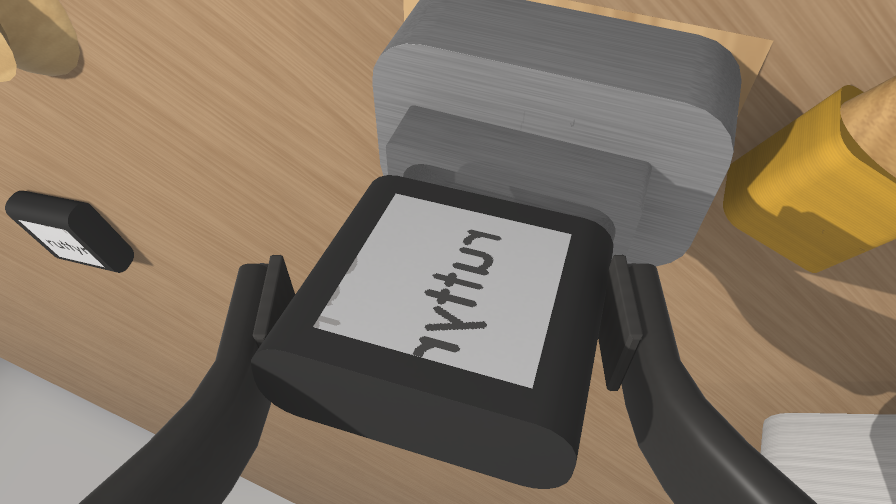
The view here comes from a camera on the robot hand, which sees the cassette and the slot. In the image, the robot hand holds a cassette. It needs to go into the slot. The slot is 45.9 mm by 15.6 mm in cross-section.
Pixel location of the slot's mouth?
(504, 211)

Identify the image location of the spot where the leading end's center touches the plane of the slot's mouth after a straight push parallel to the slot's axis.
(509, 169)

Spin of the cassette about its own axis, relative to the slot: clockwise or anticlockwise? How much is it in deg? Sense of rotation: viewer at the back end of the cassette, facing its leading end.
1° anticlockwise

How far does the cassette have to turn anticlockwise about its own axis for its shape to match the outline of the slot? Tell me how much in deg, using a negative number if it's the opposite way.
-1

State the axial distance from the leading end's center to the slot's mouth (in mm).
16

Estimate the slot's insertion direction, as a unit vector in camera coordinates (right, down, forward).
[0.33, -0.74, 0.59]

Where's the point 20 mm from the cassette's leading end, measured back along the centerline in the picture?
(452, 306)

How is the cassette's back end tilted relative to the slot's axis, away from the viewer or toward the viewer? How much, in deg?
10° toward

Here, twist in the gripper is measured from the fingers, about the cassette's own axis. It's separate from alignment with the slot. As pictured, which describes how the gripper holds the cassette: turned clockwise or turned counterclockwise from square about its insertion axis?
It's held turned clockwise from square.

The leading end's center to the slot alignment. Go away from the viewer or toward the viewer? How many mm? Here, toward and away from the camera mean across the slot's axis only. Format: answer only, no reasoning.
12 mm away

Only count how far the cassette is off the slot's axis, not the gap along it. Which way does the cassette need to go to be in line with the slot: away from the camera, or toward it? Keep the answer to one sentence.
It needs to go away from the camera.

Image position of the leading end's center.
(484, 229)

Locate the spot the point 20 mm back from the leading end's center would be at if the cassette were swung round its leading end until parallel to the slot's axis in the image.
(447, 318)

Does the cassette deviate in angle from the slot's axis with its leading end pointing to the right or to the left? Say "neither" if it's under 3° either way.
neither

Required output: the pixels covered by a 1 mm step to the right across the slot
4.8
